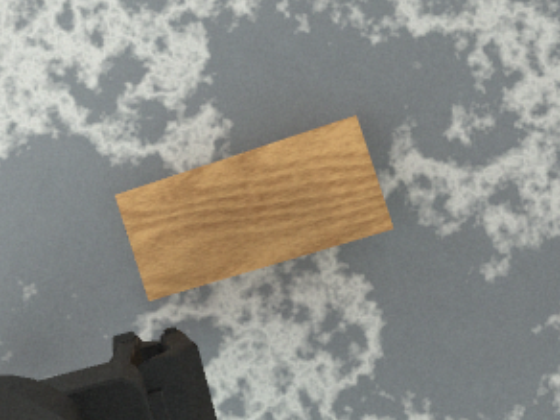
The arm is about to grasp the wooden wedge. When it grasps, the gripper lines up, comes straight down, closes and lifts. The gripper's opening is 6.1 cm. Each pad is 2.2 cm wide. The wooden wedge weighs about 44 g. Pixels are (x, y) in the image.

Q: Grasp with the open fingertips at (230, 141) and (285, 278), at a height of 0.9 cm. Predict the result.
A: It's held firmly, and lifts cleanly.
